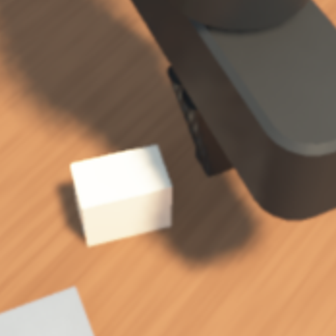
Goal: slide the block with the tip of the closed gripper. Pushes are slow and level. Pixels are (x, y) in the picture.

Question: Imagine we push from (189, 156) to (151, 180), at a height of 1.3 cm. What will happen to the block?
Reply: It slides along with almost no turn.
